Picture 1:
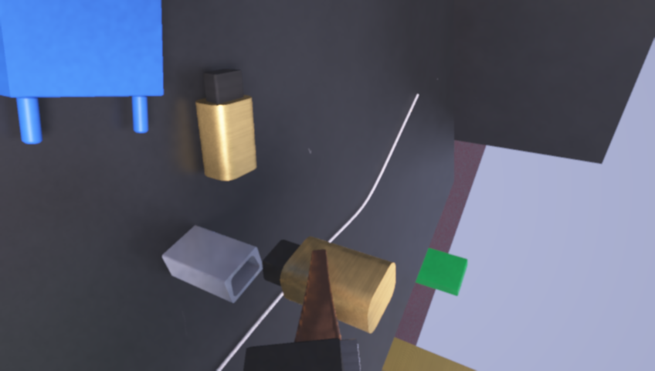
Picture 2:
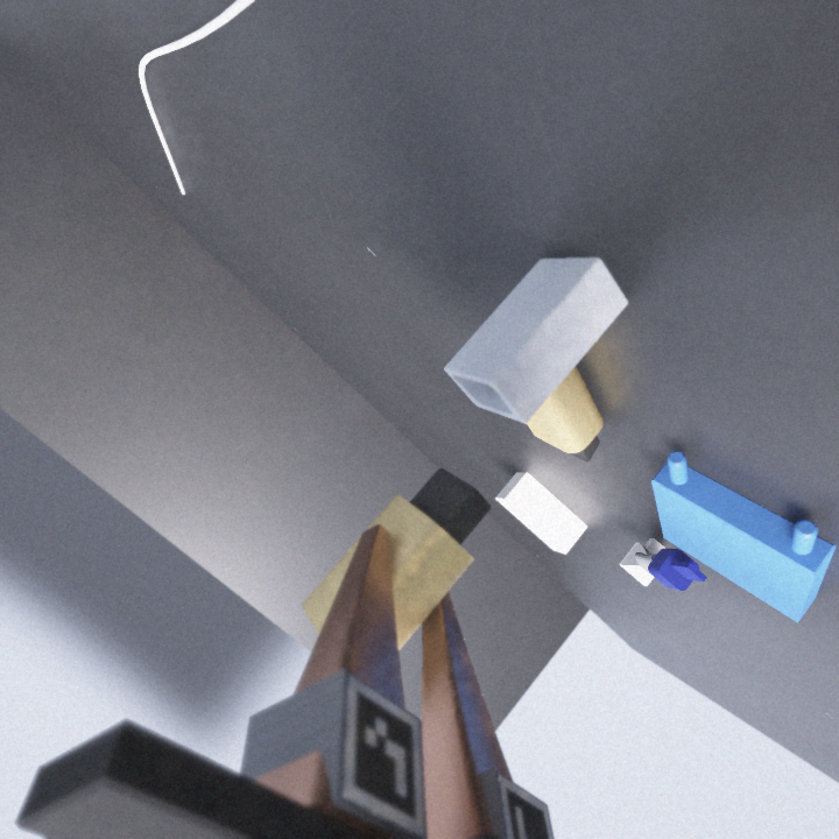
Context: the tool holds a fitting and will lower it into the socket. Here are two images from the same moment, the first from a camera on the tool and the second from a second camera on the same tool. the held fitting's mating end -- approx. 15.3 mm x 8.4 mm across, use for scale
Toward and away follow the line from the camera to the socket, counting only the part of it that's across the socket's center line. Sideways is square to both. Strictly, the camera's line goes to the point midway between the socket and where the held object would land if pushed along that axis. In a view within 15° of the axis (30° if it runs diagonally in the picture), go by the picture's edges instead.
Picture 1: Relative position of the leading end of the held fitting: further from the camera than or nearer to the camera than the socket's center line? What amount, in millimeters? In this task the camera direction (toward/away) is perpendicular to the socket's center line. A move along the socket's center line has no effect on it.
10.3 mm nearer

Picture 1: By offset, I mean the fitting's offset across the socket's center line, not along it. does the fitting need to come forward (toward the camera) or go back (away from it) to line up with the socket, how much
back, 10.3 mm

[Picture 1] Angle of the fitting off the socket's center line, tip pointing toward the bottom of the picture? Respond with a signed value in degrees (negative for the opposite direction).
0

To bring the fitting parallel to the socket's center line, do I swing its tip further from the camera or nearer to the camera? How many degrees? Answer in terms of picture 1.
0°
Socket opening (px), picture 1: (245, 274)
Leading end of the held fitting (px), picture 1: (274, 257)
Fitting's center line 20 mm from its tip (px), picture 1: (322, 275)
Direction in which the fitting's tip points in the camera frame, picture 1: [-0.87, -0.21, 0.44]
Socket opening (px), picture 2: (483, 394)
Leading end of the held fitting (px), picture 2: (467, 487)
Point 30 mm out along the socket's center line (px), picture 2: (387, 505)
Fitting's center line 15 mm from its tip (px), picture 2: (421, 540)
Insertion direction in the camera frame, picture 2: [0.65, -0.74, 0.16]
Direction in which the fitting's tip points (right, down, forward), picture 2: [0.65, -0.74, 0.16]
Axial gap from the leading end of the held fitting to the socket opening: 15.6 mm
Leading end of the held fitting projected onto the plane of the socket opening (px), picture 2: (512, 433)
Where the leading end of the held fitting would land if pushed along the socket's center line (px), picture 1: (240, 245)
